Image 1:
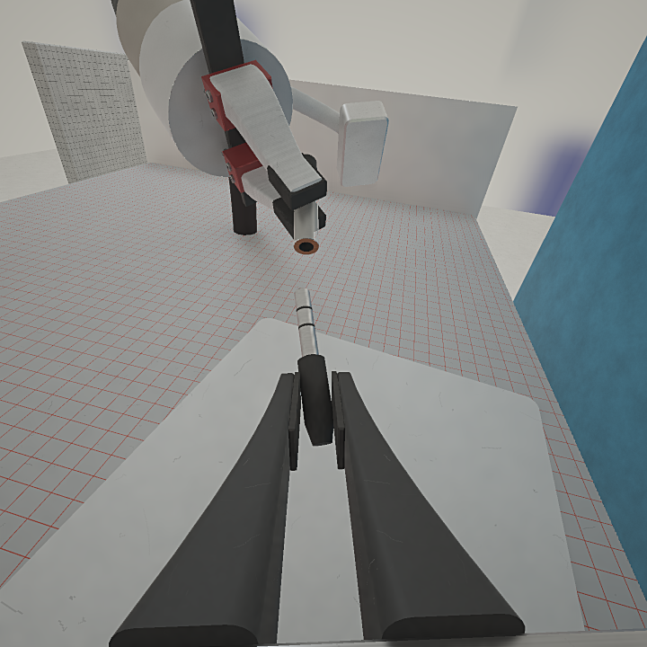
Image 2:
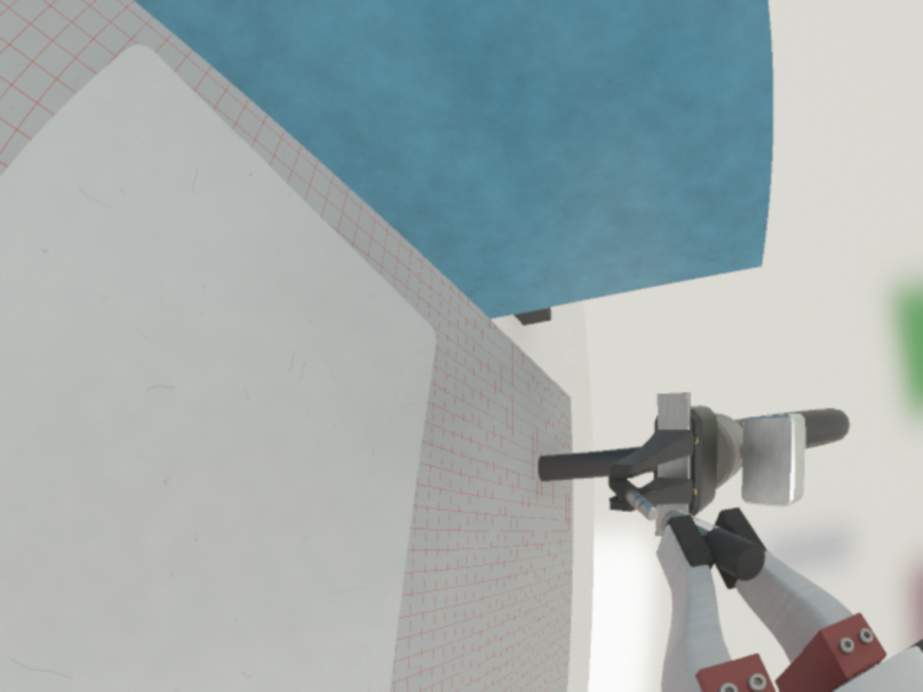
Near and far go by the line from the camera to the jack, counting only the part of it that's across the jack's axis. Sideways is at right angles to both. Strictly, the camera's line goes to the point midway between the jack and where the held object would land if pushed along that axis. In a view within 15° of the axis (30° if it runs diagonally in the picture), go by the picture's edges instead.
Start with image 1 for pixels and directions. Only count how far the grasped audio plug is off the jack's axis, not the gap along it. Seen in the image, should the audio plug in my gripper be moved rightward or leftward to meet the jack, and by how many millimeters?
Rightward, 2 mm

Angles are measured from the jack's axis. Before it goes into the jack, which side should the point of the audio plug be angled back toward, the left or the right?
It should be angled back toward the right.
